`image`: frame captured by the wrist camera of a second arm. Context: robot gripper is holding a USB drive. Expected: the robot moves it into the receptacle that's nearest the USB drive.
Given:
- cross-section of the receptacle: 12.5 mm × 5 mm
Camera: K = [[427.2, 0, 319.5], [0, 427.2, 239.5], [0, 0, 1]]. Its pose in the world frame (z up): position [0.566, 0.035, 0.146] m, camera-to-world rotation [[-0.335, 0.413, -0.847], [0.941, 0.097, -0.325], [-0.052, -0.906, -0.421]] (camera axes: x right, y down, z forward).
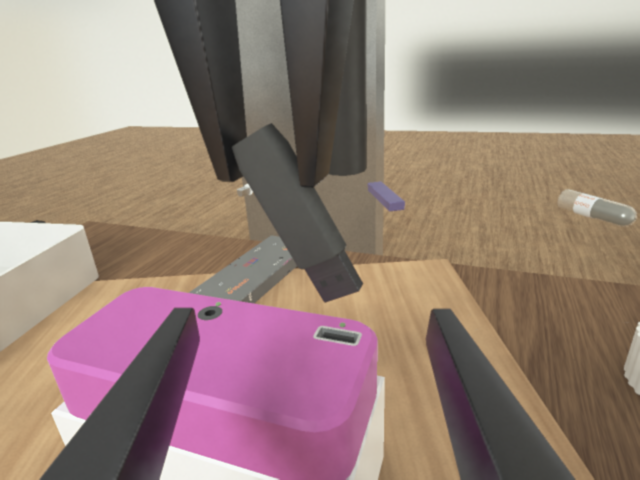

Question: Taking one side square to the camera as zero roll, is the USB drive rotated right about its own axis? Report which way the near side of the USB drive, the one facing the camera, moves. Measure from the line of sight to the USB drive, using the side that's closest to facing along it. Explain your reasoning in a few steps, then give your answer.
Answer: Across its tip, its midline runs from (326, 299) to (361, 287)
Square to the camera, that would run from (325, 304) to (362, 282)
So it's rolled about 31° left
Answer: no

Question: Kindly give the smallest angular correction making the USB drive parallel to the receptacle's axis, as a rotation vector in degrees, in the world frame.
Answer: [-28, 1, 0]

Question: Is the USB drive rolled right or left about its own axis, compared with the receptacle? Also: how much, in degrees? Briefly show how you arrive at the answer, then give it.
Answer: Across its tip, its midline runs from (326, 299) to (361, 287)
Matched to the receptacle, that would run from (326, 299) to (362, 287)
So it's rolled about 1° left
Answer: 1° left

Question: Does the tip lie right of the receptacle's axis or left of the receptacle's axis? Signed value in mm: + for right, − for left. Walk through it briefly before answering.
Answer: Tip at (343, 293), receptacle at (337, 335)
Gap along the axis ≈ 17.1 mm
Pushed straight in, it lands at (345, 342)
Its miss has a component of 7.8 px right
Scale that way ≈ 3.3 px/mm
Offset = 7.8 / 3.3 = 2.4 mm
Answer: 2.4

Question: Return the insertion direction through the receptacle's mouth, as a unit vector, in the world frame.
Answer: [0.00, 0.00, -1.00]

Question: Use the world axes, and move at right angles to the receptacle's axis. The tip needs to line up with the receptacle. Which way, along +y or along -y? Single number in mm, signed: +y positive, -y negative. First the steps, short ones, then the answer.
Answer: Move right ≈ -2.3 mm, along [-0.32, 0.95, 0.00]
Move farther from the camera ≈ 3.4 mm, along [-0.95, -0.32, 0.00]
y: -2.3 × 0.95 + 3.4 × -0.32 = -3.3 mm
Answer: -3.3

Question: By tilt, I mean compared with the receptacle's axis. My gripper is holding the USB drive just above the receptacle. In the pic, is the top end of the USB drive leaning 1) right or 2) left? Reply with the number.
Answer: 2

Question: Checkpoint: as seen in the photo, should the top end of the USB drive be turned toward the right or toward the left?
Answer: right

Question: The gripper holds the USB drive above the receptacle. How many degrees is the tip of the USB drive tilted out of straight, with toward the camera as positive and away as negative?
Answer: +10°

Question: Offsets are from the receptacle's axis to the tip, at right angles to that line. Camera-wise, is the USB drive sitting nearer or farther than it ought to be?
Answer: nearer

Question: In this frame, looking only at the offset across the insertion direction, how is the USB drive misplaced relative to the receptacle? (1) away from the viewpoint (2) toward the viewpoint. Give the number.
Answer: 2

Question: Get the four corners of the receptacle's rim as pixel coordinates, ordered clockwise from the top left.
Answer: (321, 327), (359, 334), (355, 344), (315, 337)

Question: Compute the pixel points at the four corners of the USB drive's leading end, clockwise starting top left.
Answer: (329, 295), (364, 283), (359, 291), (324, 303)

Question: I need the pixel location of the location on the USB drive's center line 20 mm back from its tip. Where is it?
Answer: (308, 233)

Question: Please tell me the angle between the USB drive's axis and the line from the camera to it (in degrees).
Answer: 70

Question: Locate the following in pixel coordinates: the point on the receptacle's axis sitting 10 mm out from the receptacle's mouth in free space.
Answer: (336, 308)

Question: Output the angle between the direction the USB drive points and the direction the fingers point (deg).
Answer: 28

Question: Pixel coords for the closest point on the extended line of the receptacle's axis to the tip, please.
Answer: (335, 287)
